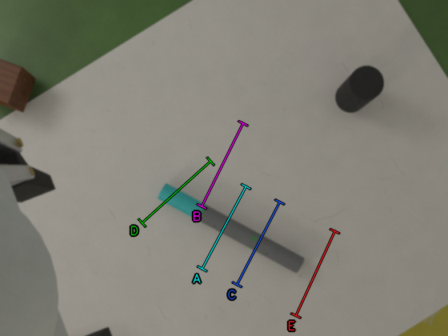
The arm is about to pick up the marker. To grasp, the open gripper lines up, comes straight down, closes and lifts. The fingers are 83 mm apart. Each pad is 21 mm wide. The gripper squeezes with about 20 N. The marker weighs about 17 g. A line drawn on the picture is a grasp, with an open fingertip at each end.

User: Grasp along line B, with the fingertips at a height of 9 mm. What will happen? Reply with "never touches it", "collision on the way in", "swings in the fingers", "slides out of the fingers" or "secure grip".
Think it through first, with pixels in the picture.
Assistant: Open fingertips: (201, 206) and (243, 123)
Way in: a finger hits the marker at (188, 205).
Answer: collision on the way in
